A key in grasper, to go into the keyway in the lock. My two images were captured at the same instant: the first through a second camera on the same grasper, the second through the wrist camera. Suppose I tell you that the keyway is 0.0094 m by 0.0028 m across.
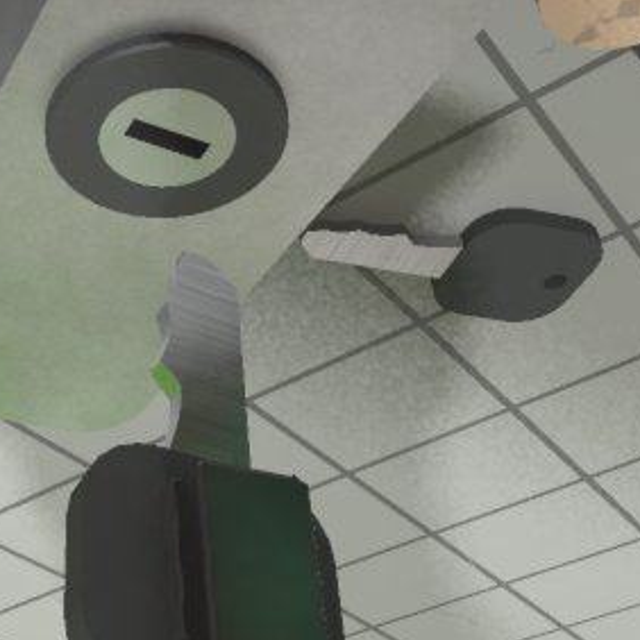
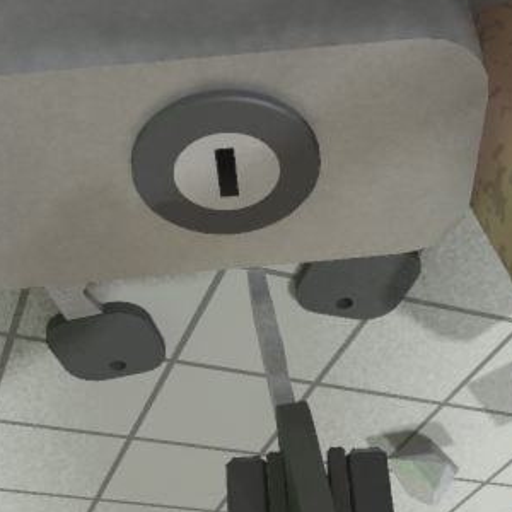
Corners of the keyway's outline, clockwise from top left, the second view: [213, 149], [233, 147], [239, 195], [220, 197]
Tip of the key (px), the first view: [191, 261]
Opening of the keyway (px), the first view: [167, 139]
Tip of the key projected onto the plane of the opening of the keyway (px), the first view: [180, 123]
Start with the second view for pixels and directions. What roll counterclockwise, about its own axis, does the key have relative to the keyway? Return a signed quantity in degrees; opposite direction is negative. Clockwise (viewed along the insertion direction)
0
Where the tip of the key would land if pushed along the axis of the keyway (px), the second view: [245, 171]
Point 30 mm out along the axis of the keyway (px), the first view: [184, 366]
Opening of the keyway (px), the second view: [227, 172]
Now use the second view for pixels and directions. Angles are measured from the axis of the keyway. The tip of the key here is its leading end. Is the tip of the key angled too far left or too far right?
Too far left
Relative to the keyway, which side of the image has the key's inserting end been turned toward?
Left
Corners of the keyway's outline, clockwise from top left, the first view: [134, 117], [211, 143], [199, 159], [123, 134]
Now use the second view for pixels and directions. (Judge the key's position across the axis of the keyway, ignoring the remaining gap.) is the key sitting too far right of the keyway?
yes
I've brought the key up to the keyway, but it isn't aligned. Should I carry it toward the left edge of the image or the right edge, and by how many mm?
The left edge, 2.7 mm
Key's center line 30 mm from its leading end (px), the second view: [297, 464]
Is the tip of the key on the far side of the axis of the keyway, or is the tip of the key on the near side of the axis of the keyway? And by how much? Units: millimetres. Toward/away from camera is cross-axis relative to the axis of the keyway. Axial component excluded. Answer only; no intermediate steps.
Far side, 0.1 mm
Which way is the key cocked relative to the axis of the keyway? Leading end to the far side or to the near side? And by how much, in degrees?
Far side, 5 degrees
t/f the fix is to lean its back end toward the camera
false
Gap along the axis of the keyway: 18.9 mm
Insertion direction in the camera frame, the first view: [-0.06, -0.86, 0.50]
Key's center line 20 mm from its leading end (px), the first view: [198, 415]
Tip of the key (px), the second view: [255, 277]
